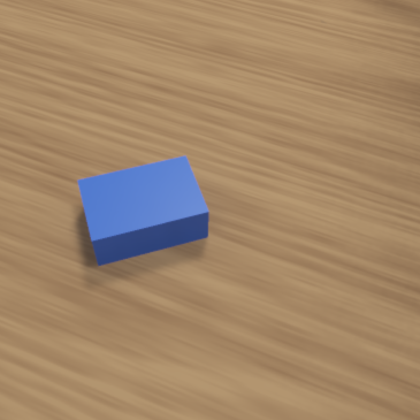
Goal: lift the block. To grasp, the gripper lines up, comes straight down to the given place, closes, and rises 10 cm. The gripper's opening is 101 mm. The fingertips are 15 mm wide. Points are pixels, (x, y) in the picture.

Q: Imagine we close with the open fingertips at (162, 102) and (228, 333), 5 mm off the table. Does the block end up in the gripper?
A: Yes.
